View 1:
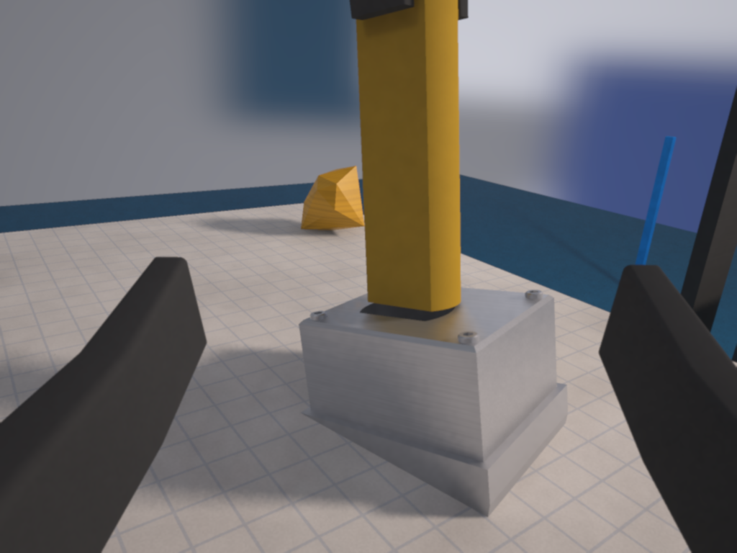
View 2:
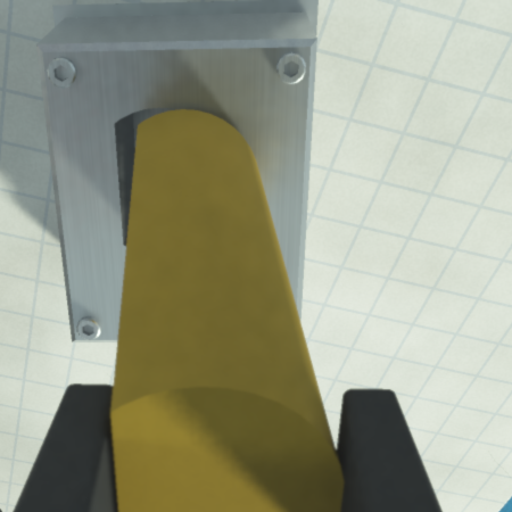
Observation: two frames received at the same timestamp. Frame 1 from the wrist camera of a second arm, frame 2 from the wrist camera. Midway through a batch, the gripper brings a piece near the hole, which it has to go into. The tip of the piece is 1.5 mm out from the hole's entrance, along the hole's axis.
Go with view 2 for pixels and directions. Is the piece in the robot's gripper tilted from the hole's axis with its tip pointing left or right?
Left

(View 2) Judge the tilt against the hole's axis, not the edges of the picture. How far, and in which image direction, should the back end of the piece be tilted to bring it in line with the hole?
4.4° to the left

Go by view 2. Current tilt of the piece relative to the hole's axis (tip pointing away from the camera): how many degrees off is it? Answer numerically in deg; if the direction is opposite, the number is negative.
-0.3

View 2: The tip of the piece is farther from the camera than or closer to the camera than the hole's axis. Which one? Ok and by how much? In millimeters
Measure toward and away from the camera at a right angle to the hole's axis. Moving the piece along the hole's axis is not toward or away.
Closer, 1 mm
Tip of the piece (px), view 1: [413, 301]
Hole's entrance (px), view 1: [406, 308]
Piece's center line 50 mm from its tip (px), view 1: [410, 168]
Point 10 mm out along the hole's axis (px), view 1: [404, 283]
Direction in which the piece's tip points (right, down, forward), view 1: [0.04, 0.98, 0.18]
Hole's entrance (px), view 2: [162, 186]
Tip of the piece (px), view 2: [183, 187]
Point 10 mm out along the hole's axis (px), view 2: [158, 200]
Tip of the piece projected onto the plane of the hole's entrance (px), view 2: [184, 185]
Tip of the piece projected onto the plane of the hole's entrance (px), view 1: [414, 304]

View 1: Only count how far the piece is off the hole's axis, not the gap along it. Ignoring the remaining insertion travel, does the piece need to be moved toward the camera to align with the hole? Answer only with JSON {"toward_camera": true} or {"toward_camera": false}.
{"toward_camera": true}

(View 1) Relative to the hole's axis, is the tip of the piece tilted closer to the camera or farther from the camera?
Closer

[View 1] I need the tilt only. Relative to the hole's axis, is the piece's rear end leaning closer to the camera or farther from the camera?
Farther
